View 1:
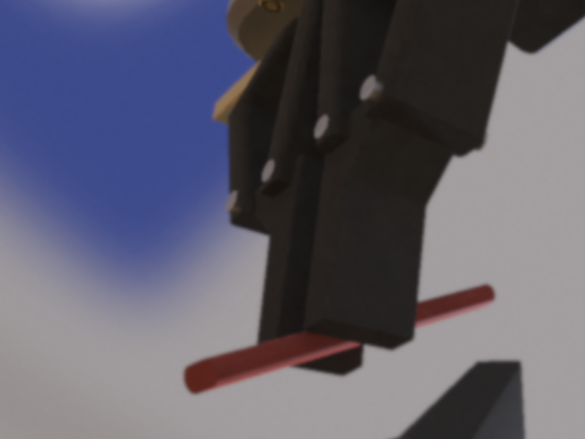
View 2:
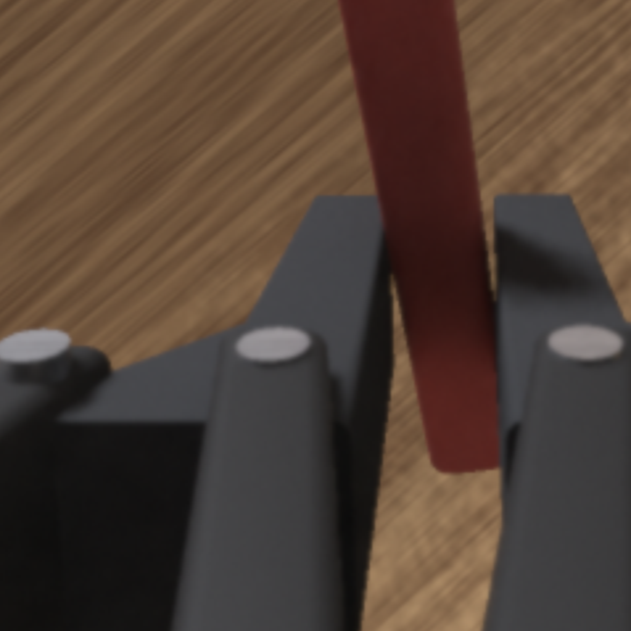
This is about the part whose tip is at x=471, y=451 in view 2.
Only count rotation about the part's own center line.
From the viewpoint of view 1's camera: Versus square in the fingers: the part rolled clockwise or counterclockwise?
clockwise
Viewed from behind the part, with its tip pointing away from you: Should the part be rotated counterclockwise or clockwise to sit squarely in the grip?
clockwise
